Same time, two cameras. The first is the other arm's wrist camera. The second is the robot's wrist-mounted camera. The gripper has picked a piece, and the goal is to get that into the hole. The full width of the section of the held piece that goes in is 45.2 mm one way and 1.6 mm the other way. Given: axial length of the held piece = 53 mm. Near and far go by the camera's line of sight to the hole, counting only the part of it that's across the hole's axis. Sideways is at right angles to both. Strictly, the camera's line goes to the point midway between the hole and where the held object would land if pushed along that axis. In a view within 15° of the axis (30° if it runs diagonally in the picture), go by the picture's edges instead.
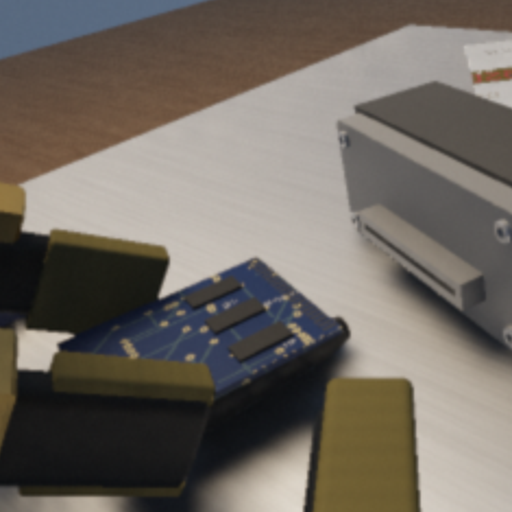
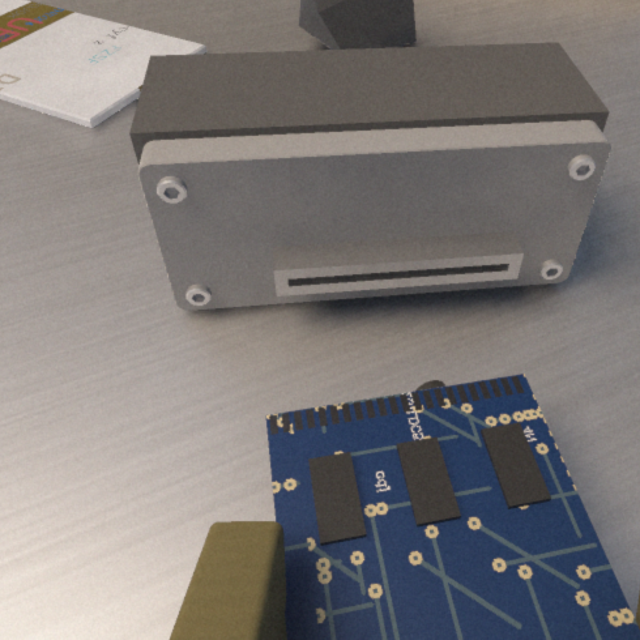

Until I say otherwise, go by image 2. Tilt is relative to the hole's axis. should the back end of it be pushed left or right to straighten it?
left
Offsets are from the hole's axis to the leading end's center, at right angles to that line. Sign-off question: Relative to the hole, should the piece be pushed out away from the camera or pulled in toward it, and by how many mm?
Out away from the camera, 1.1 mm
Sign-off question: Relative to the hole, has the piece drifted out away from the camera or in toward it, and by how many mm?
In toward the camera, 1.1 mm
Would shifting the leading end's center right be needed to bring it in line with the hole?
yes
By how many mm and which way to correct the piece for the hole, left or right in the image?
4.7 mm right
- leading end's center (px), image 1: (296, 290)
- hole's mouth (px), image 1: (405, 256)
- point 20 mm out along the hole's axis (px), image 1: (338, 285)
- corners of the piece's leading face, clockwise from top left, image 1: (258, 256), (341, 325), (342, 331), (259, 261)
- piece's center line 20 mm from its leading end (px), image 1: (222, 325)
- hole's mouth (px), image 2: (400, 274)
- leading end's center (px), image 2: (398, 395)
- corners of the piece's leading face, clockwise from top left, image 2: (267, 414), (522, 373), (520, 378), (268, 419)
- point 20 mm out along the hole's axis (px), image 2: (416, 350)
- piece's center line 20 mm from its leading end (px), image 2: (428, 505)
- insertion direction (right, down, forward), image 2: [-0.13, -0.71, 0.70]
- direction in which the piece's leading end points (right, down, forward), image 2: [-0.20, -0.70, 0.68]
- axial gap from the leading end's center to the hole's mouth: 29.6 mm
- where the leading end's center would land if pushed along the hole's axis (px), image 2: (377, 275)
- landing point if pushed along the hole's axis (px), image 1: (396, 248)
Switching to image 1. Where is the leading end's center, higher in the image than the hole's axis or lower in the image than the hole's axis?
higher
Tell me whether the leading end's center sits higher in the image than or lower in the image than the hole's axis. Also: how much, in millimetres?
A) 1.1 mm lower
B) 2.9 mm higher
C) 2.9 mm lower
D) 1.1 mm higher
B
